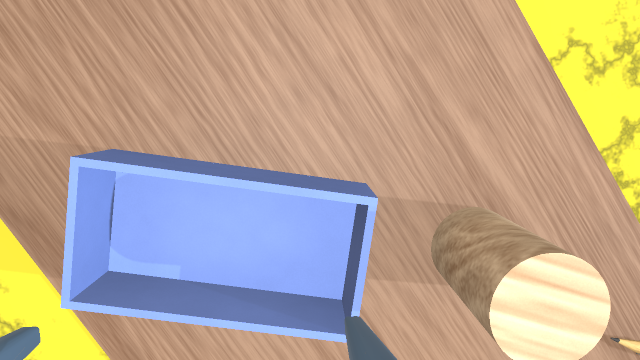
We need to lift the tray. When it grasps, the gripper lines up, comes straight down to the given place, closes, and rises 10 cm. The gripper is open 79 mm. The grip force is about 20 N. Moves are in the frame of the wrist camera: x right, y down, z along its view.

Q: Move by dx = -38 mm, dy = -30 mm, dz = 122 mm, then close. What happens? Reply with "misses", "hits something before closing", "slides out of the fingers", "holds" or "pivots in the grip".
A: hits something before closing
